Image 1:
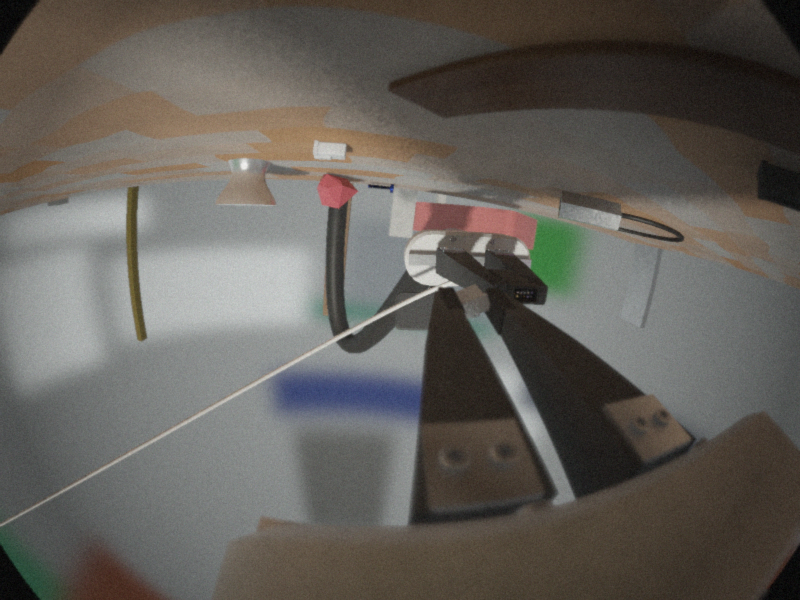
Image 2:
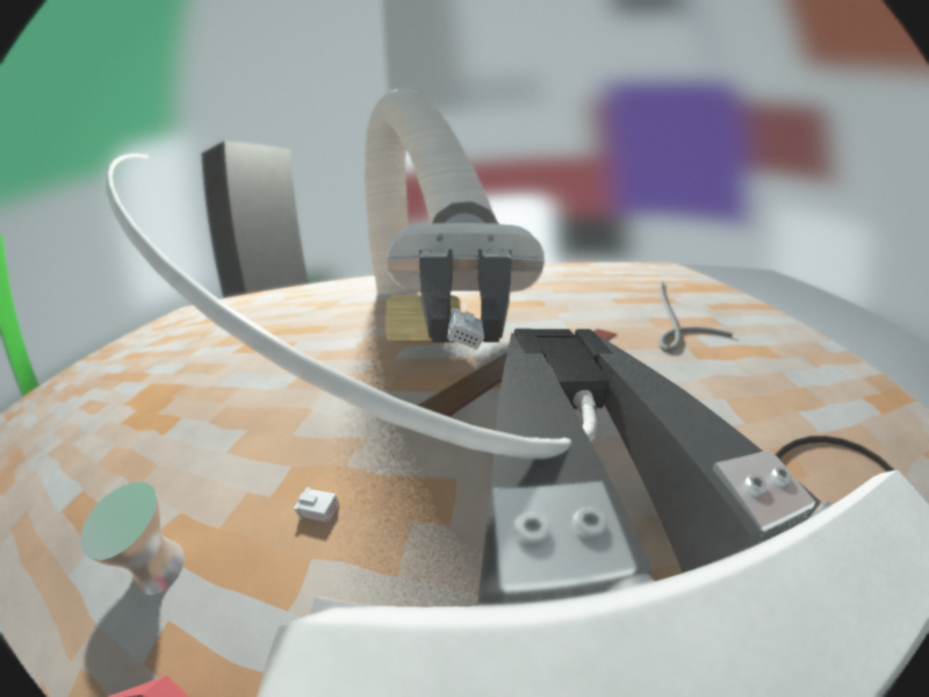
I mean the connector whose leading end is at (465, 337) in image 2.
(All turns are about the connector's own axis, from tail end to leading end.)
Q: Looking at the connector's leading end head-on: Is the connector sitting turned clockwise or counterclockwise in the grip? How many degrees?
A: 23 degrees clockwise
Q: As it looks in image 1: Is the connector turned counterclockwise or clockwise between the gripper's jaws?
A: counterclockwise
